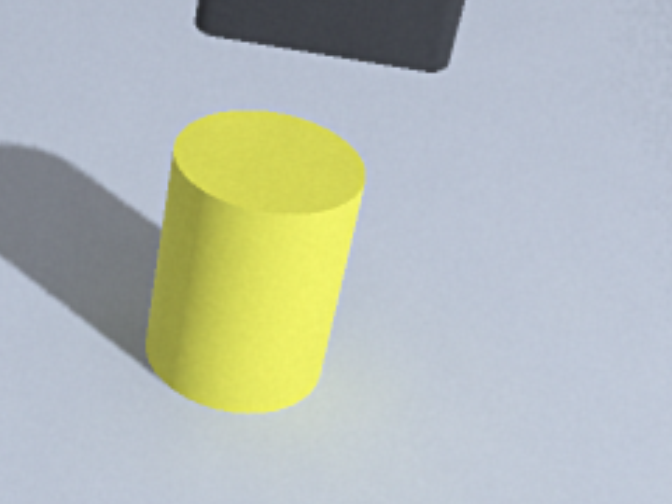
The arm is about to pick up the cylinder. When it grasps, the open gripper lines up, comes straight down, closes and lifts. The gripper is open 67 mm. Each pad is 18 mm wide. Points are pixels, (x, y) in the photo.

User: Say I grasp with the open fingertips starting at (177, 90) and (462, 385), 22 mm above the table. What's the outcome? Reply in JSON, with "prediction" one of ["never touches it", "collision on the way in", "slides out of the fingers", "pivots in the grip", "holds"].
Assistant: {"prediction": "holds"}
